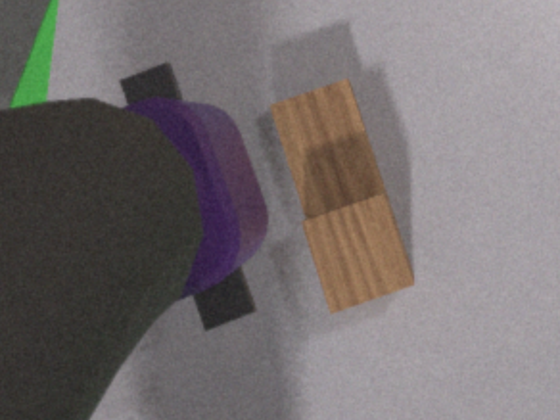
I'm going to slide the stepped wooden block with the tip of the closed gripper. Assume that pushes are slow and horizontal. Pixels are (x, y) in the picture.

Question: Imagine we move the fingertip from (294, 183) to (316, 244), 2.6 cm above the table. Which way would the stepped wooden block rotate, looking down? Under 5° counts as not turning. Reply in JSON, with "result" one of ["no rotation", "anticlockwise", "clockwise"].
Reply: {"result": "anticlockwise"}
